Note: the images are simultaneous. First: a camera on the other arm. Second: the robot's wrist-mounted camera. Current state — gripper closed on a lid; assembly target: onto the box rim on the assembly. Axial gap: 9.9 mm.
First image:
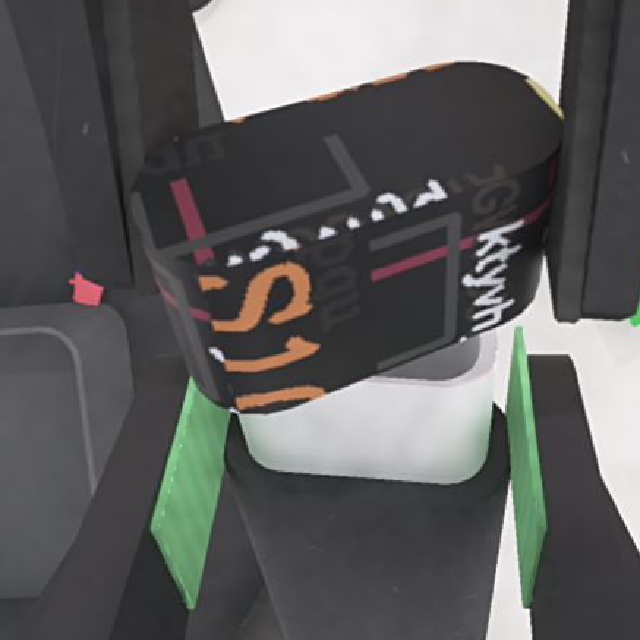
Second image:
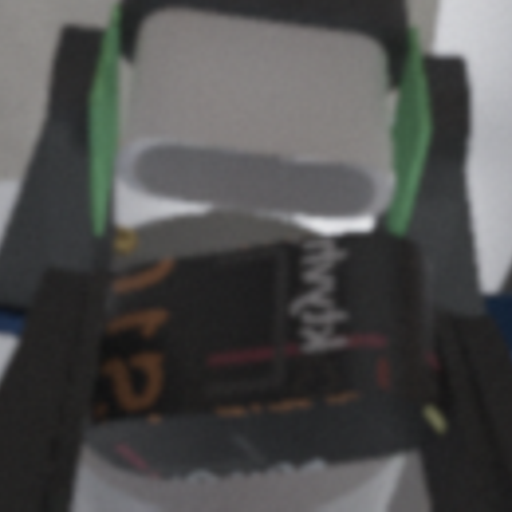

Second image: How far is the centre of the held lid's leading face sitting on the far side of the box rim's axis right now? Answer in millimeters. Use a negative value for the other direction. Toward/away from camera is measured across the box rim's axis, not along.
+3.9

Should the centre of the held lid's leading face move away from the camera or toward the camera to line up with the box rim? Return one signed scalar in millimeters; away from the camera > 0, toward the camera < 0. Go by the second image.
-3.9
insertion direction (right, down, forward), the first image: [0.00, 0.74, 0.68]
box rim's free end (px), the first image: [357, 335]
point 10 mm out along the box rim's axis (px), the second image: [250, 262]
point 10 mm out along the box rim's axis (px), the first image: [351, 269]

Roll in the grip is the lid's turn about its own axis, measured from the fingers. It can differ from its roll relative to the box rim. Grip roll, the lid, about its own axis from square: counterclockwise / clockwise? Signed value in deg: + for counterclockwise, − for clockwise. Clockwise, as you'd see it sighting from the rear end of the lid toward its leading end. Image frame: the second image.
+30
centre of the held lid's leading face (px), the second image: [267, 283]
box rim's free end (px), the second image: [254, 183]

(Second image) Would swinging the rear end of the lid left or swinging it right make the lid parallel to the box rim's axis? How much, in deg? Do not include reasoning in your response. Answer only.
0°
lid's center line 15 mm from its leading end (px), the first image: [360, 179]

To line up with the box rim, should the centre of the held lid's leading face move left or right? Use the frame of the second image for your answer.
left

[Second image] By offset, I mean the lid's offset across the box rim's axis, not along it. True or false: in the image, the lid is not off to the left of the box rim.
True
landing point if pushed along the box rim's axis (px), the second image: [270, 206]
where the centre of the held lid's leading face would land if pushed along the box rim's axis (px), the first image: [374, 368]
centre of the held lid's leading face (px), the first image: [369, 303]

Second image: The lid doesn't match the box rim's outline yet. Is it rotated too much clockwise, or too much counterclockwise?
It's rotated too much counterclockwise.

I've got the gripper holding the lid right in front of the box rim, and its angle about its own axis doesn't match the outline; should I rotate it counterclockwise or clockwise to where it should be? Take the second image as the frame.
Rotate it 30° clockwise.
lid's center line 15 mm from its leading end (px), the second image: [261, 415]

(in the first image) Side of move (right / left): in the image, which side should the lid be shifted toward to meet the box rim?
Left

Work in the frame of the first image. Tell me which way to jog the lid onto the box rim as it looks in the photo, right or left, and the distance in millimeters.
Left, 1.4 millimeters
